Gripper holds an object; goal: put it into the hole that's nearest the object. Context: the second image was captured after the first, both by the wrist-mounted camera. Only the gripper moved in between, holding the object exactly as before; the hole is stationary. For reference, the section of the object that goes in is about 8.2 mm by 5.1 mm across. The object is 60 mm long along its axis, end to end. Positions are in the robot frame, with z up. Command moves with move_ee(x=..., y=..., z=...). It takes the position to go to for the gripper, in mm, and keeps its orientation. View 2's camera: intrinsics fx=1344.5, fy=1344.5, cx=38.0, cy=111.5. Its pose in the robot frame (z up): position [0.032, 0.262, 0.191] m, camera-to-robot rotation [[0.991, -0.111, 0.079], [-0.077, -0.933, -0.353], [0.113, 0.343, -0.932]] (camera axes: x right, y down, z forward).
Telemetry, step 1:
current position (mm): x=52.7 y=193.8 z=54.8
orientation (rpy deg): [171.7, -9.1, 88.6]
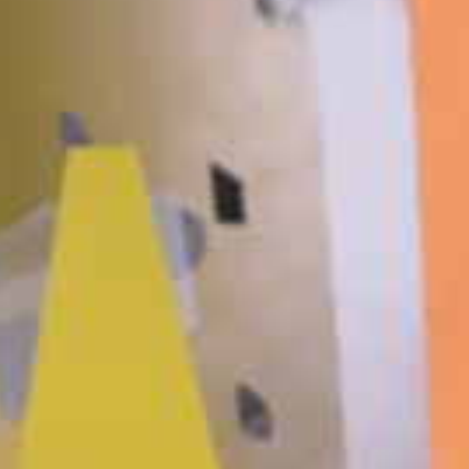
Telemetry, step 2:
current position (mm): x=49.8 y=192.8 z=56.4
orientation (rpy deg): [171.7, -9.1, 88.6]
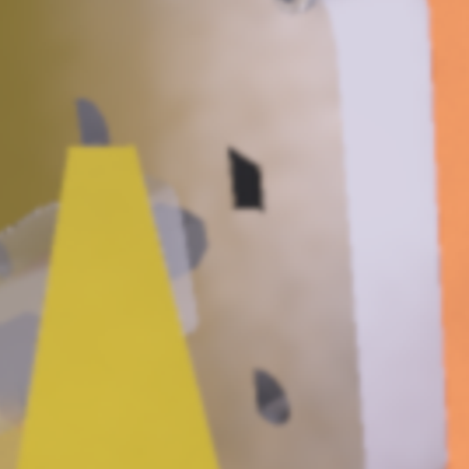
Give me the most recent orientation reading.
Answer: [171.7, -9.1, 88.6]
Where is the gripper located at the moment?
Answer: x=49.8 y=192.8 z=56.4
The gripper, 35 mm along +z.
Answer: move_ee(x=49.8, y=192.8, z=91.4)
